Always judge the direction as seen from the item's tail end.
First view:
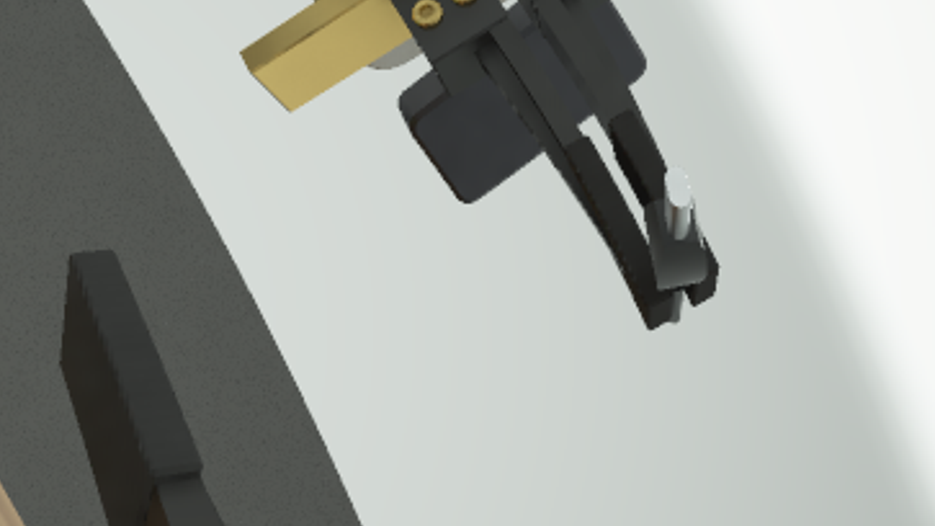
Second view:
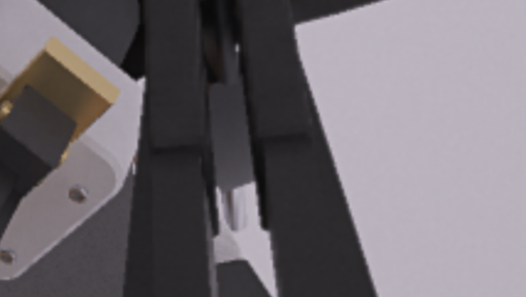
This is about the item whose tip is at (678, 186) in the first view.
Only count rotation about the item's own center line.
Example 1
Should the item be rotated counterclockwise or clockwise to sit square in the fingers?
Clockwise
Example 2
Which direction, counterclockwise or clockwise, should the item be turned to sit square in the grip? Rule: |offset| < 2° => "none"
Clockwise
